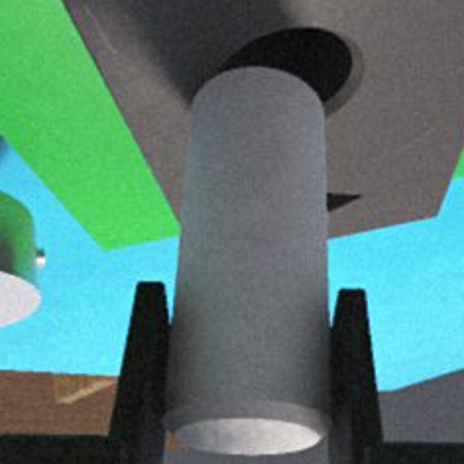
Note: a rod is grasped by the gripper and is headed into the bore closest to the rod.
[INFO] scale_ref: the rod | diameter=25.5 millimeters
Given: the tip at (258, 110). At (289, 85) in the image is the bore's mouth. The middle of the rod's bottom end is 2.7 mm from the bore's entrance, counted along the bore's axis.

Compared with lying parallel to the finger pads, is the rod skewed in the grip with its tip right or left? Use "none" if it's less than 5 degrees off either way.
none

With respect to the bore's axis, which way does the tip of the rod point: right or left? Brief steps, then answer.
Tip at (258, 110)
50 mm back along its center line: (250, 350)
If it were straight, that would be at (312, 356)
The difference has a component of 55.6 px left
At about 6.09 px/mm, that's 55.6 / 6.09 = 9.1 mm
Its back end leans asin(9.1 / 50) = 10° that way, so its tip points right
So: right

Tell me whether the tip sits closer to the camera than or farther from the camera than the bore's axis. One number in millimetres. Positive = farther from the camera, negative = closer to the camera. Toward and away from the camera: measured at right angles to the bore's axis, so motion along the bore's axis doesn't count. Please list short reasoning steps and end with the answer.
Tip at (258, 110), bore at (289, 85)
Gap along the axis ≈ 2.7 mm
Pushed straight in, it lands at (255, 99)
Its miss has a component of 5.0 px farther from the camera
Scale that way ≈ 3.25 px/mm
Offset = 5.0 / 3.25 = 1.5 mm
So: 1.5

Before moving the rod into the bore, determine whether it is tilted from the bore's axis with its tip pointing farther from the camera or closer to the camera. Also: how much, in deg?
farther, 9 degrees

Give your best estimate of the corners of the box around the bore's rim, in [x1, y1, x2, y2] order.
[222, 35, 354, 126]

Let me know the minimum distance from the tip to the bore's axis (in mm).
7.1 mm
